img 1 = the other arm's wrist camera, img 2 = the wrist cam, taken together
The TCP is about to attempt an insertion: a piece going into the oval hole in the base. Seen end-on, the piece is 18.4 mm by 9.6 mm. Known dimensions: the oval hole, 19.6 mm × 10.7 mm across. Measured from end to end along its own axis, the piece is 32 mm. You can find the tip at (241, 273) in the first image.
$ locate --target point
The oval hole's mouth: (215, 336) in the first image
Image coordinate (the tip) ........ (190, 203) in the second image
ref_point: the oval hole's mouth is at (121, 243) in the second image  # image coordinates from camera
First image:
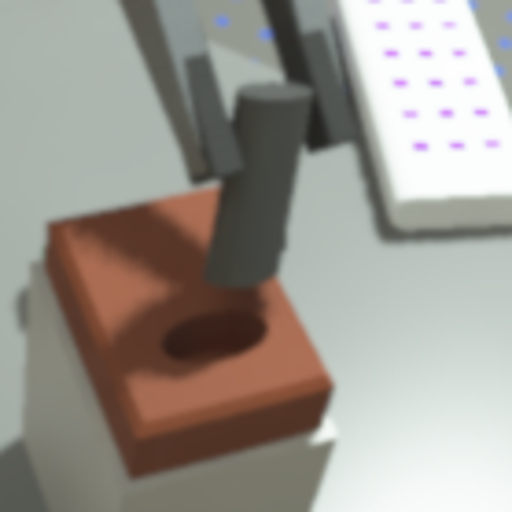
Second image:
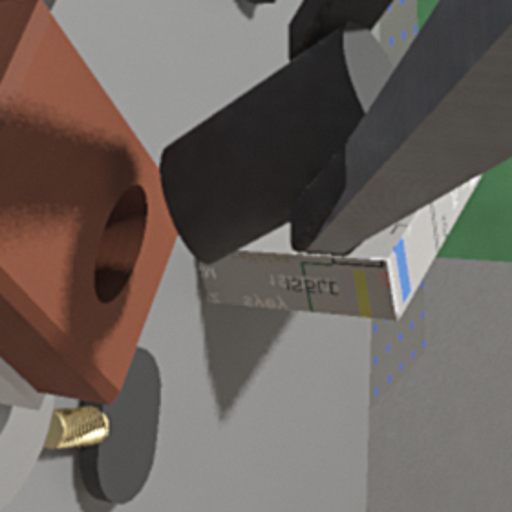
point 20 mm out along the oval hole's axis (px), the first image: (230, 262)
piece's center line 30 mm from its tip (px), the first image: (272, 104)
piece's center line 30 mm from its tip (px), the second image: (363, 98)
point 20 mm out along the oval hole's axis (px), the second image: (249, 252)
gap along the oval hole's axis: 11.0 mm
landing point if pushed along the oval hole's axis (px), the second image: (121, 200)
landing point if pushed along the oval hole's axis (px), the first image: (233, 313)

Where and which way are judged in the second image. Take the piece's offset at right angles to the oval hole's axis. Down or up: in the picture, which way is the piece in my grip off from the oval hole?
up

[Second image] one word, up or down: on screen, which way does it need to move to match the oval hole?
down

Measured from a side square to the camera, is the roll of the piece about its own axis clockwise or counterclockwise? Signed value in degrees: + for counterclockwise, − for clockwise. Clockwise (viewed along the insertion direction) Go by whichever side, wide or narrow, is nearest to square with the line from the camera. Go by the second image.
-23

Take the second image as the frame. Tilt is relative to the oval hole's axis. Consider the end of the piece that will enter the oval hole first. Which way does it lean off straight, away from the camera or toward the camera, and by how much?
Away from the camera, 16°

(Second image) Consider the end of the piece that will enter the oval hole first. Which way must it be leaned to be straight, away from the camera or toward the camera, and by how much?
Toward the camera, 16°

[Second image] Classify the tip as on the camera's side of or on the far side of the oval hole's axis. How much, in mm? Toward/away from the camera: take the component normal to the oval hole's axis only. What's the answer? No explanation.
camera's side, 0.7 mm

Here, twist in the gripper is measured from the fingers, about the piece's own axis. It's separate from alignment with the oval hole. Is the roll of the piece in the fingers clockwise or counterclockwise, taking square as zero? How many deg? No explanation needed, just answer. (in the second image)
counterclockwise, 14°

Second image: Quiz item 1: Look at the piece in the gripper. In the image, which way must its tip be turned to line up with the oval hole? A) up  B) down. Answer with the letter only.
A

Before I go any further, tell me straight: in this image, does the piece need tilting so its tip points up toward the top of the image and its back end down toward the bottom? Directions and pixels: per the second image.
Yes

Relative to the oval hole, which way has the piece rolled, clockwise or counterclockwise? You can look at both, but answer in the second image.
counterclockwise

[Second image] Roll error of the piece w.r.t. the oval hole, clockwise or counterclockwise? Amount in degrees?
counterclockwise, 29°
